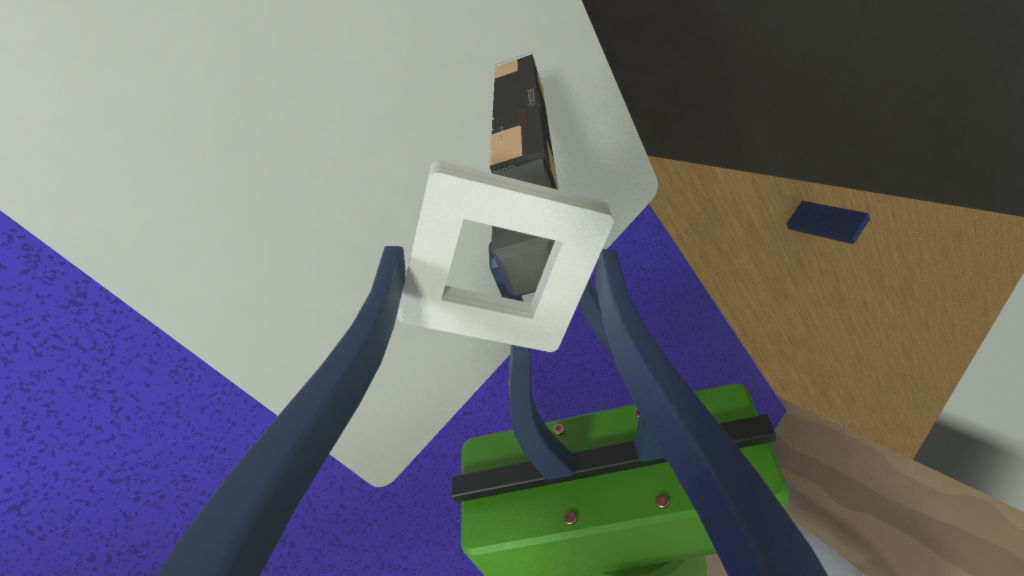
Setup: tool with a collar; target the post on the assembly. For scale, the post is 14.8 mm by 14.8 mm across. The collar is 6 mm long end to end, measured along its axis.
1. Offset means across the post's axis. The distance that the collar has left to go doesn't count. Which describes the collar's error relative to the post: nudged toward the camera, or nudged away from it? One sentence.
It's nudged toward the camera.
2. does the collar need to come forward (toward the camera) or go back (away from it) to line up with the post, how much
back, 6 mm
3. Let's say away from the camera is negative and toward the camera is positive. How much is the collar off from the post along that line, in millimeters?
+6 mm
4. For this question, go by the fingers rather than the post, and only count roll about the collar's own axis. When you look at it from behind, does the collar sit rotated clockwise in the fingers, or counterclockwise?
clockwise
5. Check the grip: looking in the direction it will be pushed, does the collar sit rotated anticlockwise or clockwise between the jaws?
It sits rotated clockwise between the jaws.
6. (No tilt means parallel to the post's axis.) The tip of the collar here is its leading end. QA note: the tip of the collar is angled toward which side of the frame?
Left
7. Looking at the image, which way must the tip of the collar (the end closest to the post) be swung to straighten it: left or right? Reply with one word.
right
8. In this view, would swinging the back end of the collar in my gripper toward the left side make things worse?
No
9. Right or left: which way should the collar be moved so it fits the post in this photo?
right
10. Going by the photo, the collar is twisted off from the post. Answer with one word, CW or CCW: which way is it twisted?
CW
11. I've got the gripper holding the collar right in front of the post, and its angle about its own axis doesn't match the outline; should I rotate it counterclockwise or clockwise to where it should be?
Rotate it 34.7° counterclockwise.
